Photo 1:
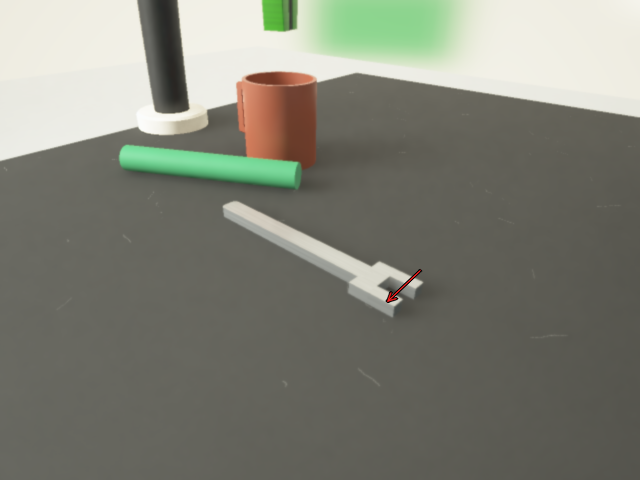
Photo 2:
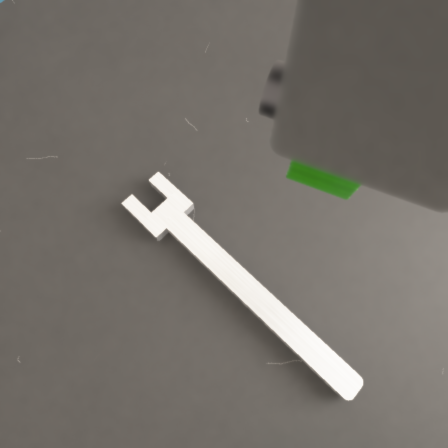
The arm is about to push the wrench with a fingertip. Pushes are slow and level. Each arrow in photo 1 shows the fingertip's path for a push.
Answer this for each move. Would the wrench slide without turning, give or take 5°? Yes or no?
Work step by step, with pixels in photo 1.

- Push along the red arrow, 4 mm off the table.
Center of mass: (312, 250)
Path: (420, 270) to (387, 301)
Looking along the push, its line passes 73 mm left of the center of mass.
Pushing on the left turns it clockwise.
Answer: No
